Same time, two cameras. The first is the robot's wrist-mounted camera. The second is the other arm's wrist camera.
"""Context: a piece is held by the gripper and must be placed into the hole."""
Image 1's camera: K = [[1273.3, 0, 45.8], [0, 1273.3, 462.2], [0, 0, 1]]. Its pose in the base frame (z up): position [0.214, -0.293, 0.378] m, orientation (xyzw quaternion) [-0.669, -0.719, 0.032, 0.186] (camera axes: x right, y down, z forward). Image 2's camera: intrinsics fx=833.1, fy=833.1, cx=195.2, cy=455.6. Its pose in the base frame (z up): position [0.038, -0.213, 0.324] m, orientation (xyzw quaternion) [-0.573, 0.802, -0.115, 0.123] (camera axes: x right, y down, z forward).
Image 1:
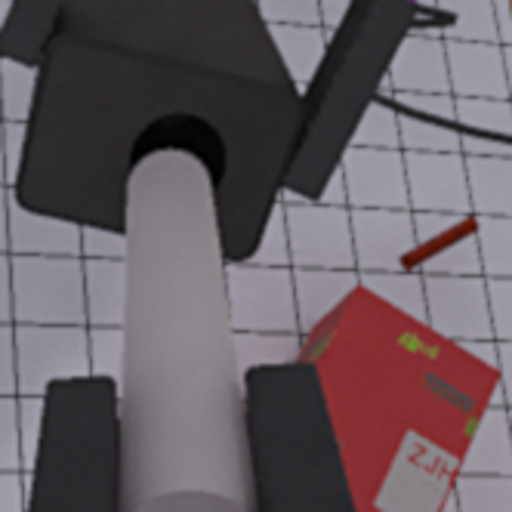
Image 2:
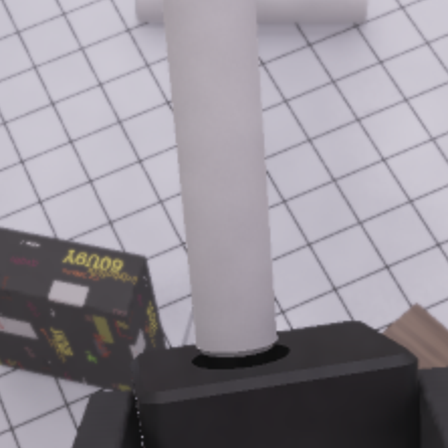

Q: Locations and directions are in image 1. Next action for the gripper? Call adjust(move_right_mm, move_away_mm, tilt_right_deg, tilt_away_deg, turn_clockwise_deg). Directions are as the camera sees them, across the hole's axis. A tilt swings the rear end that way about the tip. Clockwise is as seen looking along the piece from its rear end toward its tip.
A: adjust(2.2, -4.4, 1, 1, 0)
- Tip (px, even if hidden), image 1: (168, 189)
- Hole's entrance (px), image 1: (177, 161)
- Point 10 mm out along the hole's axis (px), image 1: (180, 180)
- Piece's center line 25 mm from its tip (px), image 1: (171, 238)
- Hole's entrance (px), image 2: (240, 355)
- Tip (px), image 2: (237, 347)
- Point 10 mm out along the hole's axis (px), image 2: (234, 297)
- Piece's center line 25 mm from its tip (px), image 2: (224, 199)
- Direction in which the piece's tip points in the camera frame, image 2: [0.10, 0.93, 0.35]
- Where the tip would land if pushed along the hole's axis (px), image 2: (237, 349)
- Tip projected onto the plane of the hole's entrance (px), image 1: (168, 188)
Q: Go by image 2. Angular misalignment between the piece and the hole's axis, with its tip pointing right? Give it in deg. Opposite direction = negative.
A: -2
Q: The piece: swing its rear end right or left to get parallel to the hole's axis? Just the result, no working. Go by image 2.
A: Left
